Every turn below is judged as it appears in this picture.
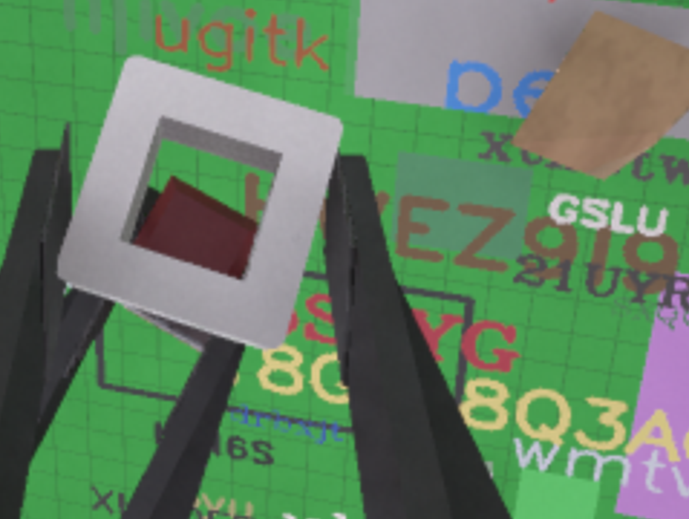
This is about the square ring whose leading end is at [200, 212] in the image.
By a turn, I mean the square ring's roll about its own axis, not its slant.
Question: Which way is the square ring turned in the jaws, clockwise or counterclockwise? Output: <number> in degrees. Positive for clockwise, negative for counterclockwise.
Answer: 16.4
